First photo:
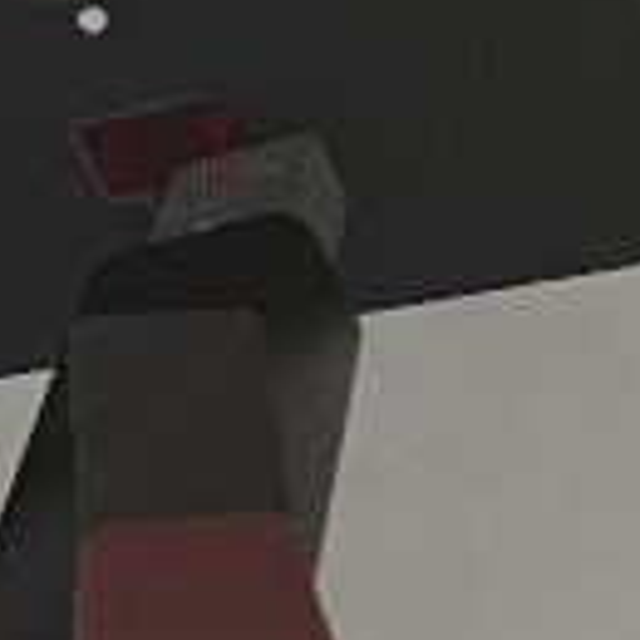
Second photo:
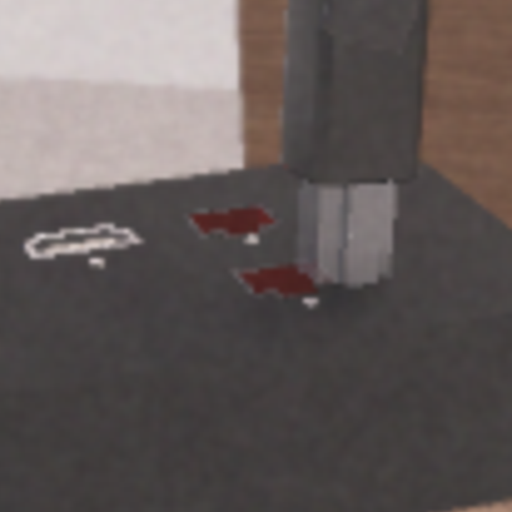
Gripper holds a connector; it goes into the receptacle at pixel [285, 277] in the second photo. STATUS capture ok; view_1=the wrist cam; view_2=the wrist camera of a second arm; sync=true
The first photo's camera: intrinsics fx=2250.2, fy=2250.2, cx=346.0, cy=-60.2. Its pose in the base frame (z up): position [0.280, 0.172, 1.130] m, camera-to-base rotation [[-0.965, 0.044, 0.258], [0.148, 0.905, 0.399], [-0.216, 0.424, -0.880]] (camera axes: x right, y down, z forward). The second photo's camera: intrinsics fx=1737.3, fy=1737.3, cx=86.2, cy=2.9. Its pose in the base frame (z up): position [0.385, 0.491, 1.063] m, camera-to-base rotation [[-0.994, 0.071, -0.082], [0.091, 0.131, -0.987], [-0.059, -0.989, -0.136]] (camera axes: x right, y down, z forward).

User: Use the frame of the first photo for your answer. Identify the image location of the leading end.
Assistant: [261, 183]
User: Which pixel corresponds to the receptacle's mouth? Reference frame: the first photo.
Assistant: [162, 148]
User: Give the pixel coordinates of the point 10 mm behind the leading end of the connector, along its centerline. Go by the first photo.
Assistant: [239, 262]
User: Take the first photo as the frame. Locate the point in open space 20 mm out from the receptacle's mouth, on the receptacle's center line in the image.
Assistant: [97, 332]
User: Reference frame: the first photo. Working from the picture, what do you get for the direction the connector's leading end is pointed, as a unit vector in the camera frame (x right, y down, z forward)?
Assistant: [0.13, -0.47, 0.87]
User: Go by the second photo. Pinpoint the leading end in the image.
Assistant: [342, 273]
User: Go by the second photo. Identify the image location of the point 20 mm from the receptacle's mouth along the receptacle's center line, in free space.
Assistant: [288, 147]
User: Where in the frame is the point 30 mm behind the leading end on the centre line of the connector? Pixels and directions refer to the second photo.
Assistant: [354, 67]
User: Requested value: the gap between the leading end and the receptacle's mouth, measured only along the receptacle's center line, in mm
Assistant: 1 mm
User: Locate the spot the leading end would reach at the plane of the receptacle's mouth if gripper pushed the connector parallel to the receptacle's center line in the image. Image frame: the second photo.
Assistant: [342, 282]
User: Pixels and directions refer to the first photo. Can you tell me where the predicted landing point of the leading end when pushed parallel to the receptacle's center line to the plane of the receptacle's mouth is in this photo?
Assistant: [265, 170]
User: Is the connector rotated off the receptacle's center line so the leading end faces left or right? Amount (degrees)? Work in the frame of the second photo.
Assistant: left, 1 deg
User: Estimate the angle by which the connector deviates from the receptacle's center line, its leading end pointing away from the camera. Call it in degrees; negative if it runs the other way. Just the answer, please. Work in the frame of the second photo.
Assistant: -6
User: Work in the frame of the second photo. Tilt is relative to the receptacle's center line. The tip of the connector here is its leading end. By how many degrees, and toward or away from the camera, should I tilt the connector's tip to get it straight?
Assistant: 6 degrees, away from the camera.
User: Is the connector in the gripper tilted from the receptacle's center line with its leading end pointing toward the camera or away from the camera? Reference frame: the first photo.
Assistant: away
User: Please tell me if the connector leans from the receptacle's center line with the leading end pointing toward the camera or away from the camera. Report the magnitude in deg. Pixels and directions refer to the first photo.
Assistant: away, 6 deg
